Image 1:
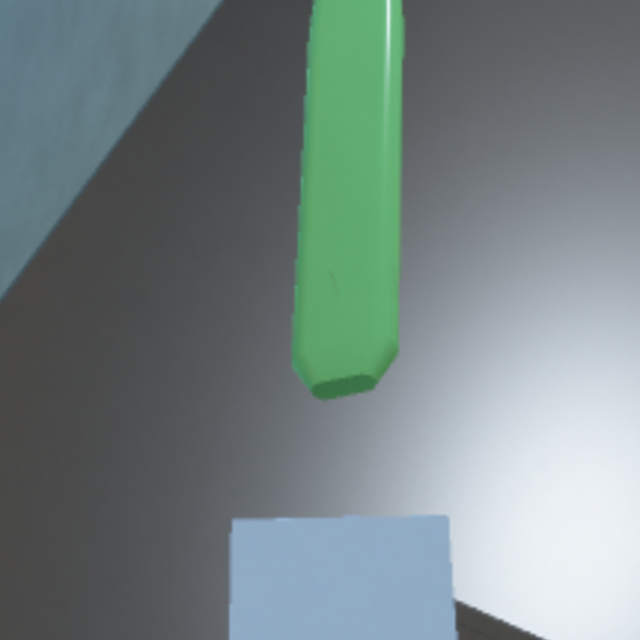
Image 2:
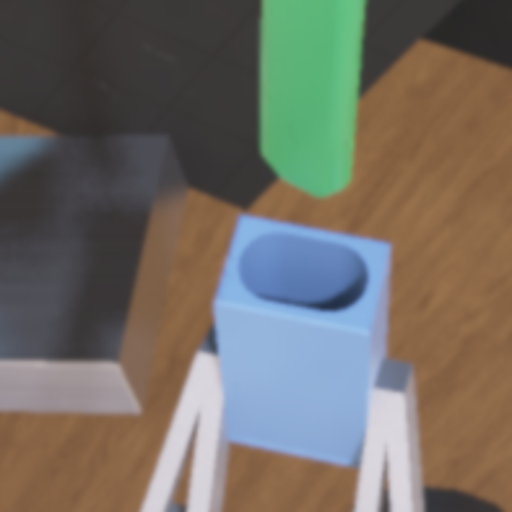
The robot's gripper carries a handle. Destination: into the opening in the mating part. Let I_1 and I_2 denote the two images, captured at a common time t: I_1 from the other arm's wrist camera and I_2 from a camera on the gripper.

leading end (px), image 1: (343, 387)
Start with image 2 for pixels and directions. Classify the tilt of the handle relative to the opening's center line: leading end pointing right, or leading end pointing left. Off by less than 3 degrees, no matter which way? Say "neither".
neither
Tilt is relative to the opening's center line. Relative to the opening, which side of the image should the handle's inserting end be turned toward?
Right
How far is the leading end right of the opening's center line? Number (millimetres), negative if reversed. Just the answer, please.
0
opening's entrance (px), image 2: (303, 271)
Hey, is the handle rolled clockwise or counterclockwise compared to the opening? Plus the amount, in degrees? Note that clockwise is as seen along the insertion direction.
17 degrees clockwise
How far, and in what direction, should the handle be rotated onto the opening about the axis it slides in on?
17 degrees counterclockwise
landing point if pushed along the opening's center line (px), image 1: (347, 555)
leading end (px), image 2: (305, 179)
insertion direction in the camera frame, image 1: [0.03, 0.76, -0.65]
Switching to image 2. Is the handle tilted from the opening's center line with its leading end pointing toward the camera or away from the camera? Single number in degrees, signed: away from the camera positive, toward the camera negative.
3
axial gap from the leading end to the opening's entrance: 22 mm
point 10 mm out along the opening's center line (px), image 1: (339, 480)
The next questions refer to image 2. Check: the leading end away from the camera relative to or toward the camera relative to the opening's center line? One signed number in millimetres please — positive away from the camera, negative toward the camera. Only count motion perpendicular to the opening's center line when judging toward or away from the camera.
-1
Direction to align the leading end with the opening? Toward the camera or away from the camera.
away
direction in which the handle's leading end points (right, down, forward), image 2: [-0.04, 0.65, 0.76]
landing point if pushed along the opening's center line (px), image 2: (307, 277)
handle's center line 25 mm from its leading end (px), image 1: (349, 211)
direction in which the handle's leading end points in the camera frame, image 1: [-0.02, 0.78, -0.62]
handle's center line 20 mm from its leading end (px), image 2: (309, 83)
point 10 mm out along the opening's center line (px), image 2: (302, 228)
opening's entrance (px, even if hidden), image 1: (341, 560)
